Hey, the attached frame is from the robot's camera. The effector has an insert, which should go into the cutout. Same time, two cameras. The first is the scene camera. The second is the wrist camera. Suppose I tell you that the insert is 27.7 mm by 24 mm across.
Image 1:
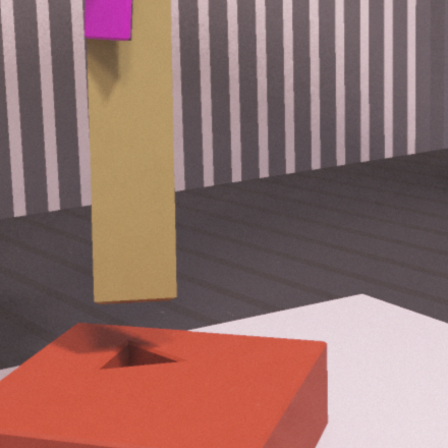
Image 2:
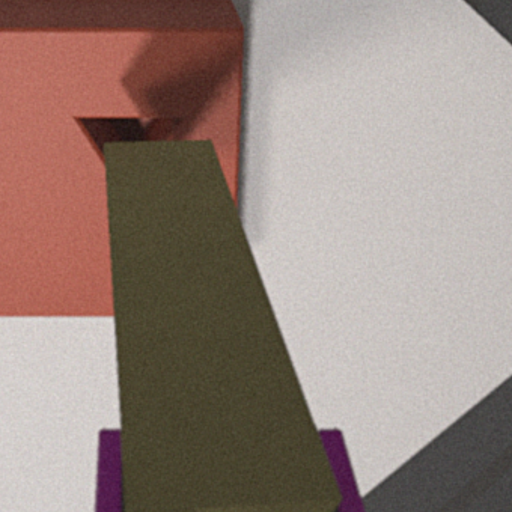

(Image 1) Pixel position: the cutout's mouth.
[135, 356]

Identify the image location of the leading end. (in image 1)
[131, 298]

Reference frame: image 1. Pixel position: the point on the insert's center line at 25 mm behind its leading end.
[130, 225]

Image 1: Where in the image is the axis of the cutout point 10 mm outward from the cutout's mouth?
[134, 327]

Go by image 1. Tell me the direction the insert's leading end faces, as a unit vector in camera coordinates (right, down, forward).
[0.02, 0.99, 0.12]

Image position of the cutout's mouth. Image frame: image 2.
[129, 146]

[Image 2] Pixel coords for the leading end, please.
[157, 167]

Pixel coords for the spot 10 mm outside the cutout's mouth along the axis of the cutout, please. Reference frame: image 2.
[129, 163]

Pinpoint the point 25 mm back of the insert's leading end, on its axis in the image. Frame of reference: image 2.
[167, 221]

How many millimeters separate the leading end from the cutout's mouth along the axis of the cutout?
17.9 mm

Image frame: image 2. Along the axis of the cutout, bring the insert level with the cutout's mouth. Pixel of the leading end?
[155, 135]

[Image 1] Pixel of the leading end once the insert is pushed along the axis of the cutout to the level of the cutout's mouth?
[134, 348]

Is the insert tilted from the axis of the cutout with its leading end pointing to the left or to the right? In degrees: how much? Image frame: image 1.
left, 1°

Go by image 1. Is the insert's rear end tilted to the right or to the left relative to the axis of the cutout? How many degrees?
right, 1°

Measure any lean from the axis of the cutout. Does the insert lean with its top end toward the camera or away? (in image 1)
away

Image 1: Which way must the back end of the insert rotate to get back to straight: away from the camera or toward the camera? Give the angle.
Toward the camera, 4°

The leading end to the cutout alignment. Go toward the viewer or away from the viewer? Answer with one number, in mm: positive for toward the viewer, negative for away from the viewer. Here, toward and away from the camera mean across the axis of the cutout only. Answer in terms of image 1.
8.0

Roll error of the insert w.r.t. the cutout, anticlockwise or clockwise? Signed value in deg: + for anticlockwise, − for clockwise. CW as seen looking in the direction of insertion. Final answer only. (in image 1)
0

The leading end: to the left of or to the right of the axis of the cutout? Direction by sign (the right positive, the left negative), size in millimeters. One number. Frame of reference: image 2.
7.3

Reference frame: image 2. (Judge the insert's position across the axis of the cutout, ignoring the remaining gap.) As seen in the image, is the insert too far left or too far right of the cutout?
Too far right
